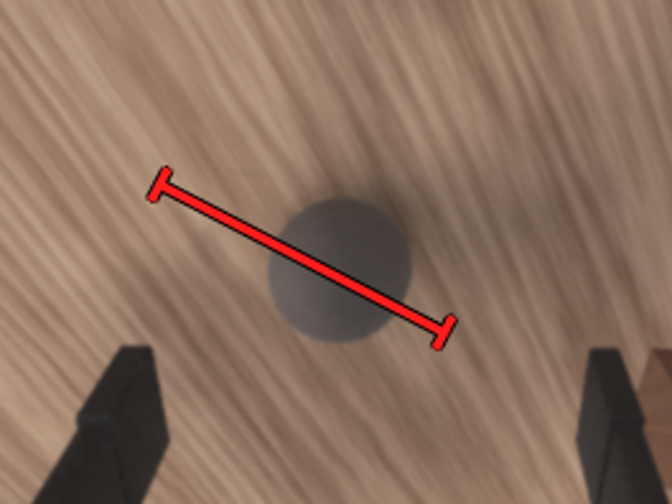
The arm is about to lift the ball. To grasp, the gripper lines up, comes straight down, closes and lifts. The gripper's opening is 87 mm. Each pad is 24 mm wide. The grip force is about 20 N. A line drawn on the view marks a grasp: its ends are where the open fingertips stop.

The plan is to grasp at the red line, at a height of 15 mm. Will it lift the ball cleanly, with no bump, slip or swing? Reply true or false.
true
